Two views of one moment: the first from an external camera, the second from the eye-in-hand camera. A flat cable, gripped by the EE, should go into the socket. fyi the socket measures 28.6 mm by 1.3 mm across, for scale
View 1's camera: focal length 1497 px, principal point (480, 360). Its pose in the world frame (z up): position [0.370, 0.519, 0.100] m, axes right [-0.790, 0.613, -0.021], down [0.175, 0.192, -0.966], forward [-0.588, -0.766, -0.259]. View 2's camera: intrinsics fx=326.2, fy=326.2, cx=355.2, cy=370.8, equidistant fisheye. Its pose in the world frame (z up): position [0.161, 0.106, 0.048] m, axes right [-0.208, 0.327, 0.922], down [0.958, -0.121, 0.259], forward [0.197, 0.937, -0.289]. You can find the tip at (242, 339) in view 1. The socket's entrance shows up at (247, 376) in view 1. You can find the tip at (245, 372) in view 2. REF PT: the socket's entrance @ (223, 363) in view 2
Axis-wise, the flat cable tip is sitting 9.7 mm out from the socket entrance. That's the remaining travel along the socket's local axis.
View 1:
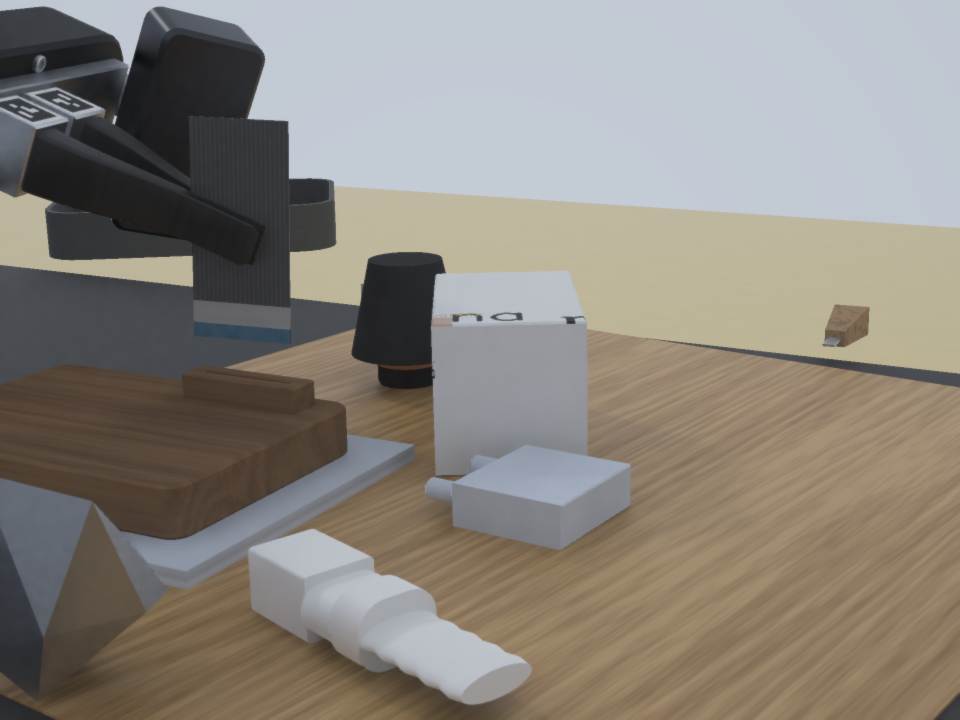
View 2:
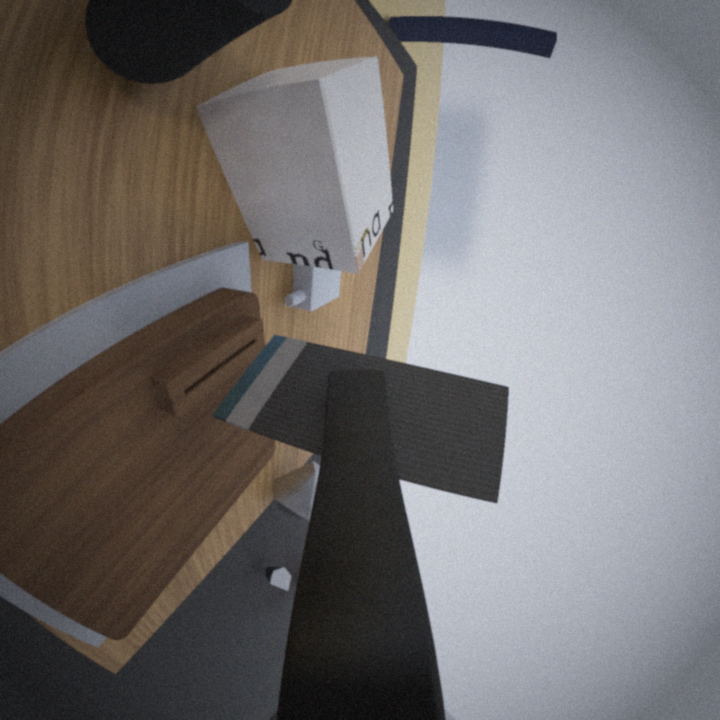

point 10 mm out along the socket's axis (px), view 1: (244, 340)
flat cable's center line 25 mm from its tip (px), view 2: (342, 398)
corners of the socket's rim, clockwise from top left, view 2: (185, 390), (255, 338), (256, 342), (186, 395)
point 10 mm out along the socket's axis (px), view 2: (253, 373)
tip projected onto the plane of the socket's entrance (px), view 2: (217, 362)
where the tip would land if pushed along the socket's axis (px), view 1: (244, 374)
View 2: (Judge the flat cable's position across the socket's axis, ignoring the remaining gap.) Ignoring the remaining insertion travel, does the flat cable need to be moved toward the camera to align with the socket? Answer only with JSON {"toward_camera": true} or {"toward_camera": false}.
{"toward_camera": false}
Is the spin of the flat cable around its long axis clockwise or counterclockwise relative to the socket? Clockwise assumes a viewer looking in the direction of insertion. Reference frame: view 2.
counterclockwise
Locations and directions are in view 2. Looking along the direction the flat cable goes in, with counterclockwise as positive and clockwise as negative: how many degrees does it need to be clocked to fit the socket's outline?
-13°
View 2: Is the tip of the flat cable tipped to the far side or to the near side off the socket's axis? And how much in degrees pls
0 degrees
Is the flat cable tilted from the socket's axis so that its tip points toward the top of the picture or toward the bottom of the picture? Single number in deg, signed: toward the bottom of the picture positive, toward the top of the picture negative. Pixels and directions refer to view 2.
2
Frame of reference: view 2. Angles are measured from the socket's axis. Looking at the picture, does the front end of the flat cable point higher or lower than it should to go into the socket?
lower
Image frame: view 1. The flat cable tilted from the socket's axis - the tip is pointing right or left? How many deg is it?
2 degrees left
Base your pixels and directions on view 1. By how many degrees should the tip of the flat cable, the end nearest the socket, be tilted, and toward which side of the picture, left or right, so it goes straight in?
2° to the right
